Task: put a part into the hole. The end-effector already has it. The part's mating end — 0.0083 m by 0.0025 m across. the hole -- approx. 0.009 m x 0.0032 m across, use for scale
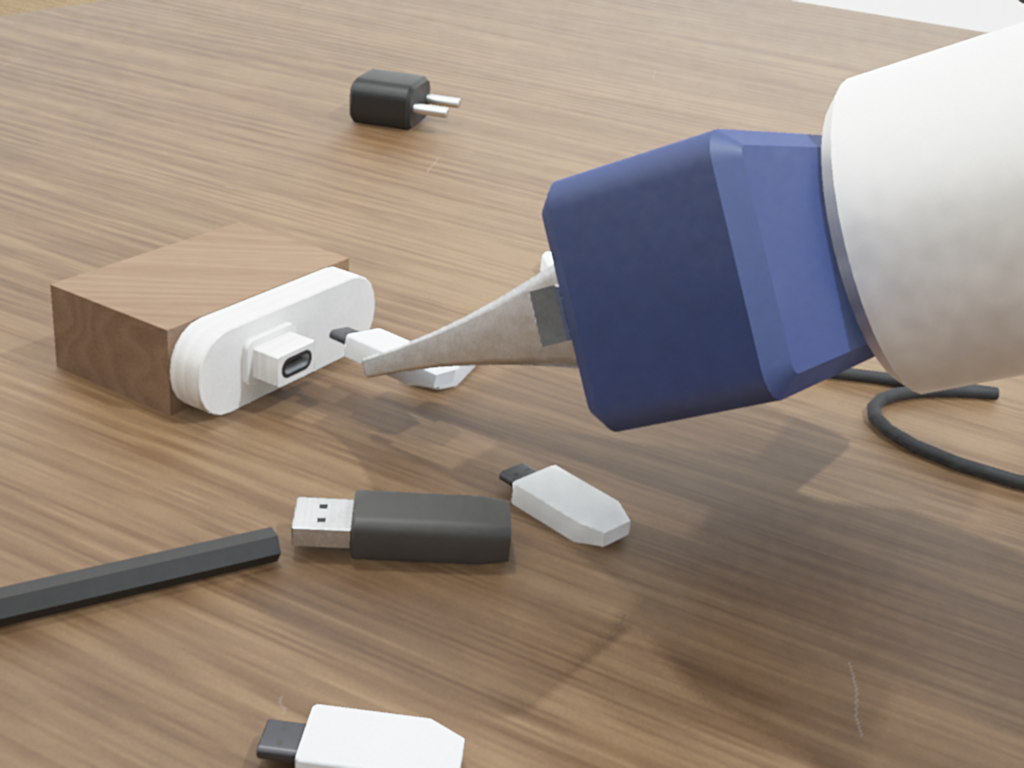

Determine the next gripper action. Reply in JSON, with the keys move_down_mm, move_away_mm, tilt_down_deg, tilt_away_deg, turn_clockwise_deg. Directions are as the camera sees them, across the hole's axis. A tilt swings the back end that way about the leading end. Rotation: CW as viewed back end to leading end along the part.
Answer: {"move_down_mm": 11.0, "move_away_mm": -8.0, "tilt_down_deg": -3, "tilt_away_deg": -2, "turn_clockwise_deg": -11}
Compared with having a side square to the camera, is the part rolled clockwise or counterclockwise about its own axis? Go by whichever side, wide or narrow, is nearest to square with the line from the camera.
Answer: Counterclockwise
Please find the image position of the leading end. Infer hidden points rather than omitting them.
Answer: [338, 332]
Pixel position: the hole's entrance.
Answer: [296, 363]
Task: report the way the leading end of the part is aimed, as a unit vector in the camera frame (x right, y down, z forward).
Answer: [-0.83, -0.36, 0.42]
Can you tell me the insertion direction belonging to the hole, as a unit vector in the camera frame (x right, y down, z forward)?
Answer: [-0.84, -0.30, 0.45]
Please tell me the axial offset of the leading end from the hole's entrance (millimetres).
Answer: 2.7 mm
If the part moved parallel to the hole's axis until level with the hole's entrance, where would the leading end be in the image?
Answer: [330, 329]
